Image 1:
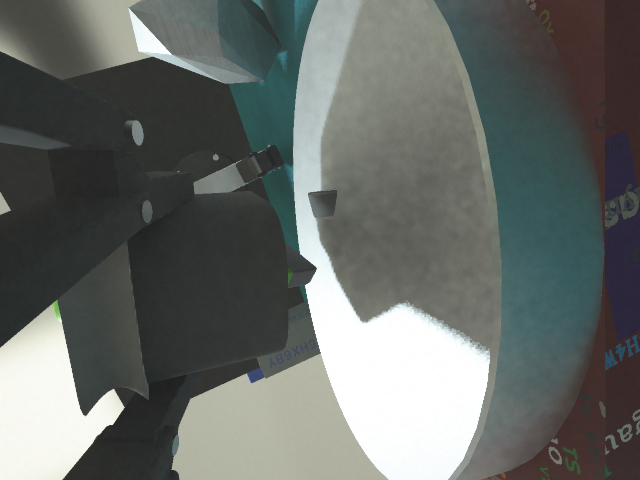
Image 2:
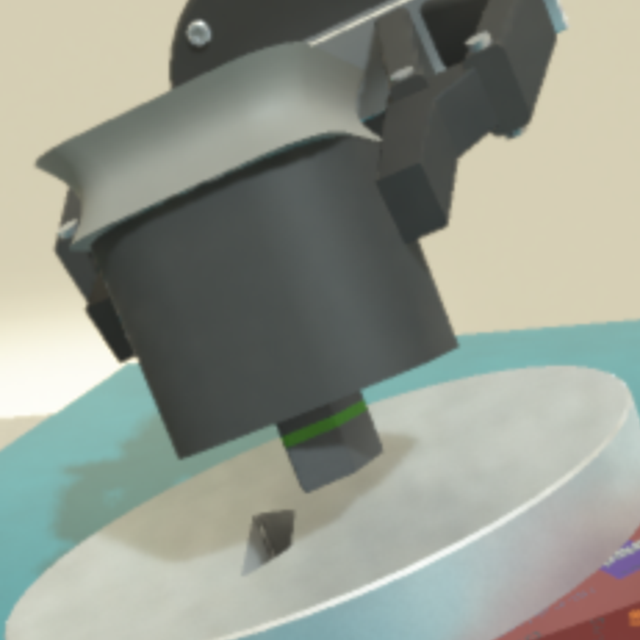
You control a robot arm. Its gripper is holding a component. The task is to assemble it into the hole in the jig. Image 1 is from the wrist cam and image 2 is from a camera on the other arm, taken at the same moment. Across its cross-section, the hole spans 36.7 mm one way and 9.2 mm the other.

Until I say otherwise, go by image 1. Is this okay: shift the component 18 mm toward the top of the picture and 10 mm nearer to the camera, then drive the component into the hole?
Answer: No. Swing the component's back end 10° further from the camera, pivoting on its tip. Turn it 12° anticlockwise, as seen from its back end. Then make that move, and guide it straight in.
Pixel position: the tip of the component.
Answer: (296, 261)
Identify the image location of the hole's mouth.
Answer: (321, 204)
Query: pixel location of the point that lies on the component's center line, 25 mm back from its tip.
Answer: (224, 272)
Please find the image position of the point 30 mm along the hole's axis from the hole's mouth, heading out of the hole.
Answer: (228, 213)
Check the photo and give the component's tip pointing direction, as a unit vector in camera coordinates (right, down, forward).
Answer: [0.91, -0.11, 0.41]
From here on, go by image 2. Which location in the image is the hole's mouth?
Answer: (270, 535)
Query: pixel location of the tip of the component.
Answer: (350, 469)
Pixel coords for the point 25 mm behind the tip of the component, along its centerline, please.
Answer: (297, 335)
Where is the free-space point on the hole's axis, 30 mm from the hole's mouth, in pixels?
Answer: (206, 386)
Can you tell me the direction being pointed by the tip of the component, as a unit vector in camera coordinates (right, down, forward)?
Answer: [0.37, 0.92, 0.14]
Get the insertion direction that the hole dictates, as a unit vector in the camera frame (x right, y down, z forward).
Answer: [0.35, 0.89, 0.30]
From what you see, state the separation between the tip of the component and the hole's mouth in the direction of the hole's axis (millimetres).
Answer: 9
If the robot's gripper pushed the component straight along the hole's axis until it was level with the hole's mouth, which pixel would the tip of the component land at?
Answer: (367, 512)
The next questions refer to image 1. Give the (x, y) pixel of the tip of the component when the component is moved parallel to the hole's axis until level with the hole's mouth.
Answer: (320, 258)
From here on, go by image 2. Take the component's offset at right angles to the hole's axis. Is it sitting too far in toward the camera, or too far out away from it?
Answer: Too far in toward the camera
